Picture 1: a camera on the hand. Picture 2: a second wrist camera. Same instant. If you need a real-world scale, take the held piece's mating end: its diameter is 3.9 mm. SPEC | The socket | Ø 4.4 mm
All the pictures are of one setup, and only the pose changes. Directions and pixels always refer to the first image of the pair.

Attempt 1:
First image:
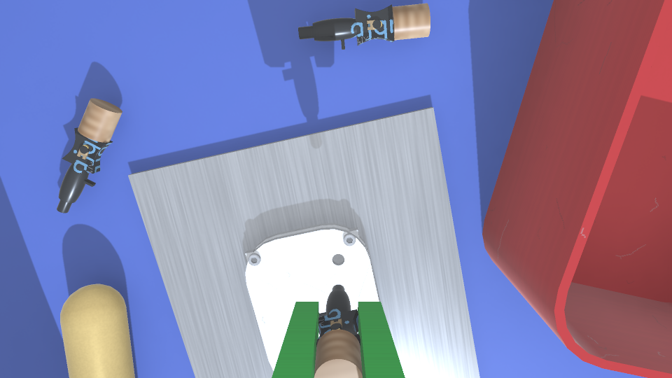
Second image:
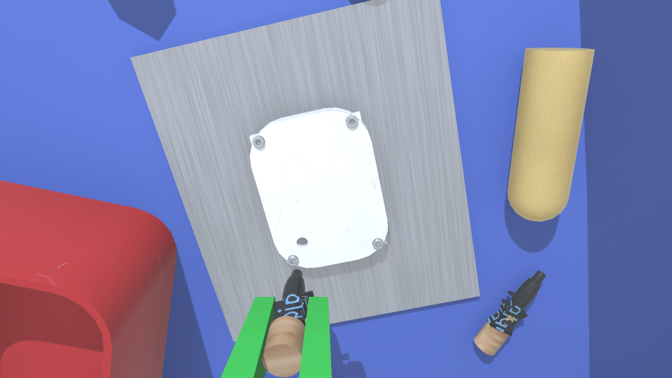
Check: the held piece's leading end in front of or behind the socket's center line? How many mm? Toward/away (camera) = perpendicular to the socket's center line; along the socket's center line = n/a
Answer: 0.0 mm

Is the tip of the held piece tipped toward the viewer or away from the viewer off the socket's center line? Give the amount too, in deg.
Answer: 0°

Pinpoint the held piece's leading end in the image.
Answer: (338, 289)

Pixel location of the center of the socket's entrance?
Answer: (338, 259)

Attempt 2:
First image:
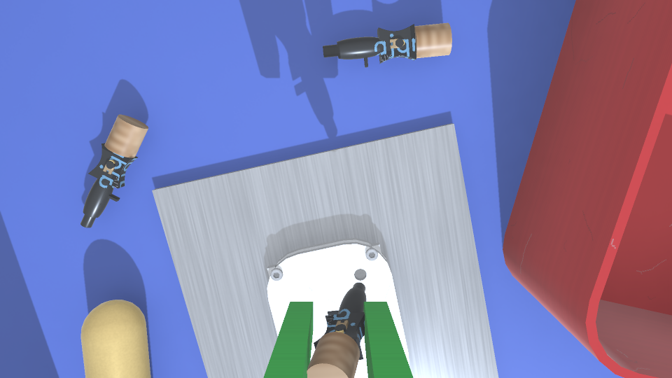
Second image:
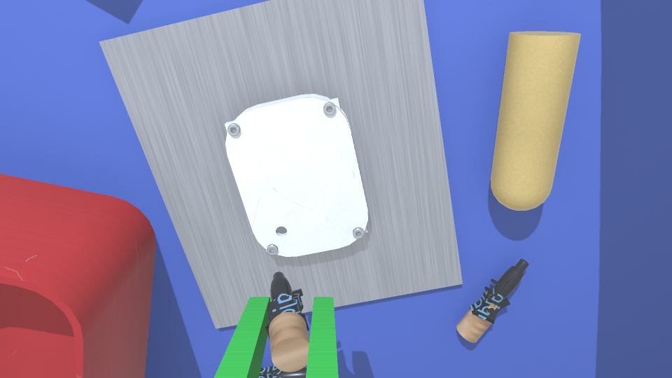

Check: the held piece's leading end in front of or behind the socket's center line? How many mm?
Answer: 5.2 mm in front

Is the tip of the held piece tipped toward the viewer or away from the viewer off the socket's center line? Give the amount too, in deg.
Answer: 4° toward

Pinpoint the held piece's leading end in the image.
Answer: (359, 287)

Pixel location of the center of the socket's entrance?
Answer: (360, 274)

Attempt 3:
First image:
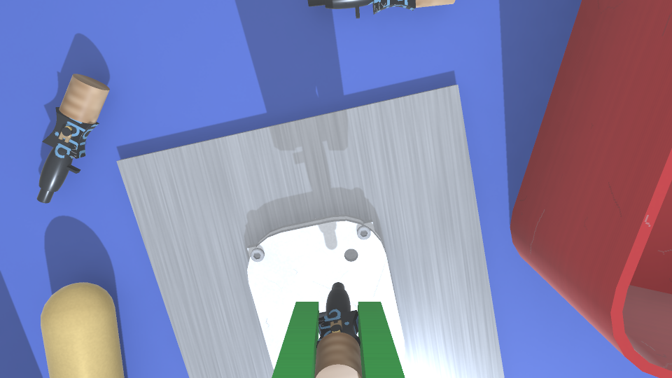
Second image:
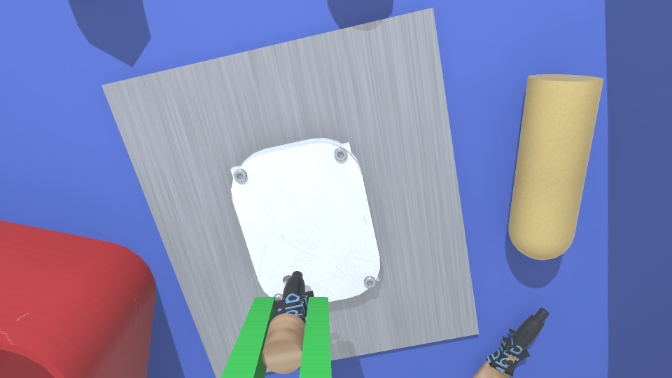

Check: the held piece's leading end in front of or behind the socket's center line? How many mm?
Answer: 7.0 mm behind

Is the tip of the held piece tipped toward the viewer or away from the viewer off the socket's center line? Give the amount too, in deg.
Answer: 3° toward

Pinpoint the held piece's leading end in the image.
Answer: (338, 287)

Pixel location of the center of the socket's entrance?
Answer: (351, 255)

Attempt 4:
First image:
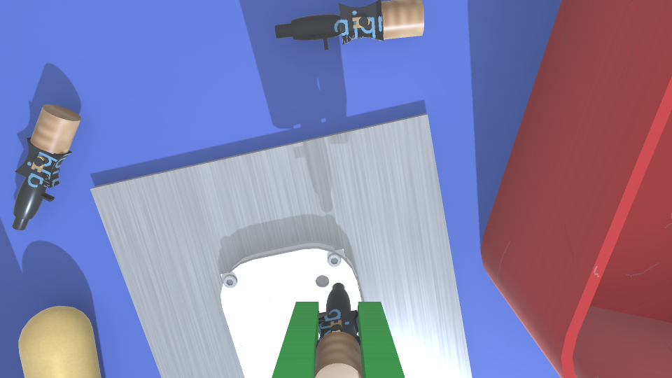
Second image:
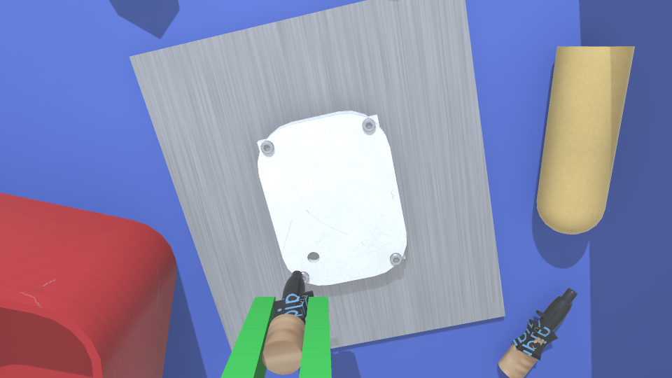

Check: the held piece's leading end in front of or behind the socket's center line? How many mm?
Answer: 2.5 mm in front

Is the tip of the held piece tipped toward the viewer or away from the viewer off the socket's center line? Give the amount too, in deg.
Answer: 0°

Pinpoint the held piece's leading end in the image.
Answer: (338, 288)

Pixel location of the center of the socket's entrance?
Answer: (322, 281)

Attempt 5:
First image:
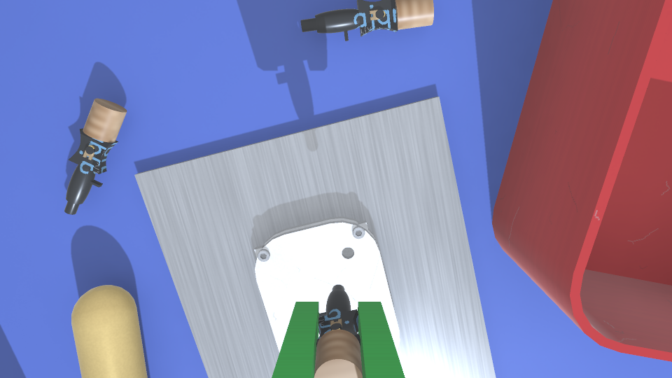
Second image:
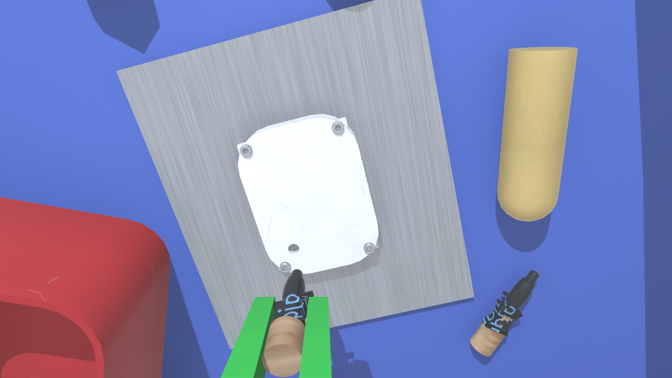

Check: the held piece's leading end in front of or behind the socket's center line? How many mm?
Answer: 2.6 mm behind

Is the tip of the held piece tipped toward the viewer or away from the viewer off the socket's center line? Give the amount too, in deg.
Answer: 0°

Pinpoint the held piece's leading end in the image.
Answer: (338, 289)

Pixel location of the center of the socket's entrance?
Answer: (348, 253)

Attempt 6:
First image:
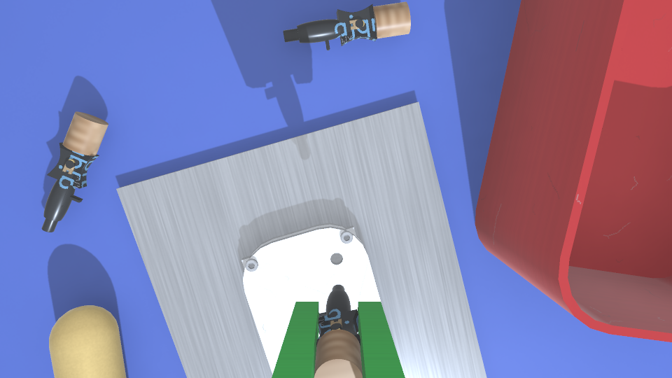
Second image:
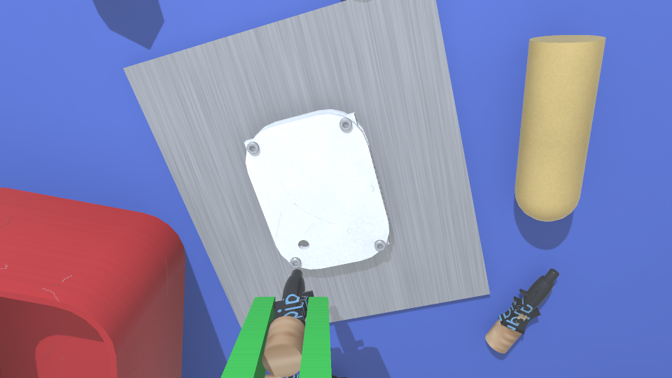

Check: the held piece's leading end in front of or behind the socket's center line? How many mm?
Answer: 2.0 mm behind

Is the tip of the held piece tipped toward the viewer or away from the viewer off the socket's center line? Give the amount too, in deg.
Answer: 3° toward

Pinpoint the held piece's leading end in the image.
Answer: (338, 289)

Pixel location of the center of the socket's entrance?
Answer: (336, 258)
